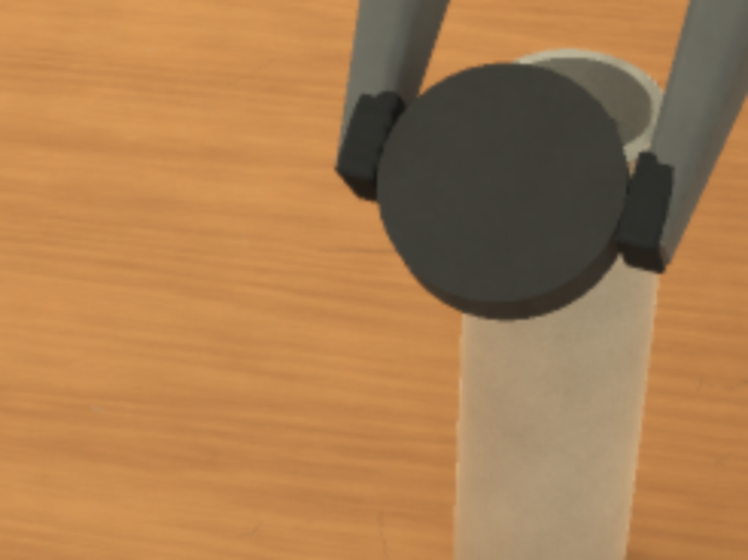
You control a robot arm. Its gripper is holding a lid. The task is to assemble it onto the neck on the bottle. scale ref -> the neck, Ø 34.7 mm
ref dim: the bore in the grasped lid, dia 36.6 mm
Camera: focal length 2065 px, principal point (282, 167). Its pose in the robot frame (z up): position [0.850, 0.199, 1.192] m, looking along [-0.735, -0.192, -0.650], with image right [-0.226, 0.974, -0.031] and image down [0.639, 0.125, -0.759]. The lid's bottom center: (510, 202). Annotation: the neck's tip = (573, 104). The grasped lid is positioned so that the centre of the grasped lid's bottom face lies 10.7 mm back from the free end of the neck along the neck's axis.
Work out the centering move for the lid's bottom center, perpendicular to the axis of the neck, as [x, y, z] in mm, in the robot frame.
[-40.8, 6.1, 0.0]
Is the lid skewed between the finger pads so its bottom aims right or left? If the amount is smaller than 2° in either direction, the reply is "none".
none
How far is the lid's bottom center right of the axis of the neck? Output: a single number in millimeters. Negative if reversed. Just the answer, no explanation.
-9.8
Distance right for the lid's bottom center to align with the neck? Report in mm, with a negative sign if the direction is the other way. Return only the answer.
9.8
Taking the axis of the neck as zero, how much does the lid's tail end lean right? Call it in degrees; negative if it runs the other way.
-8
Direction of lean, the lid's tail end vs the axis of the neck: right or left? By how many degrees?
left, 8°
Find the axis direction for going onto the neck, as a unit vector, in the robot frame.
[0.00, 0.00, -1.00]
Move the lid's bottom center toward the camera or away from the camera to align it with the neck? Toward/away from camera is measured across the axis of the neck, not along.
away
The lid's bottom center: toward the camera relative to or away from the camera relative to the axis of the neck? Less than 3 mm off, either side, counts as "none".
toward
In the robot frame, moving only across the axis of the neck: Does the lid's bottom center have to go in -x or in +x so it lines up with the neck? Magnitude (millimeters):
-x, 40.8 mm
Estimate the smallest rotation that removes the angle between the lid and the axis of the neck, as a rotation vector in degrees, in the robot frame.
[-5, -32, 0]
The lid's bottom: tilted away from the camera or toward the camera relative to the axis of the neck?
away
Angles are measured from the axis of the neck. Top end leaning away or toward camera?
toward
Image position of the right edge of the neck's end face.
(666, 110)
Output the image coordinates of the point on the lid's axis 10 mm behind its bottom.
(502, 183)
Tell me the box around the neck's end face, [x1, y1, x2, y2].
[482, 49, 665, 164]
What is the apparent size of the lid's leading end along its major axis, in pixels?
245 px
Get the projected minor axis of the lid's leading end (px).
229 px
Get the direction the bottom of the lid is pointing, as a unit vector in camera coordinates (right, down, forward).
[0.23, 0.32, 0.92]
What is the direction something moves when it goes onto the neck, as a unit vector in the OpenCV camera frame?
[0.03, 0.76, 0.65]
